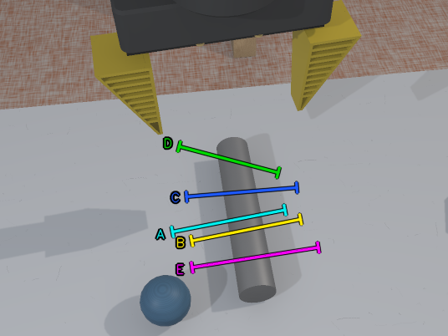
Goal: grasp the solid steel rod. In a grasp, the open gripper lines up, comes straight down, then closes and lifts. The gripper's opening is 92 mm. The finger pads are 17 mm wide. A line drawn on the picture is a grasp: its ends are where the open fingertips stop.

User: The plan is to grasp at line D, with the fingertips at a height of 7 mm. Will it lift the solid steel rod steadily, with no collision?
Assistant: No
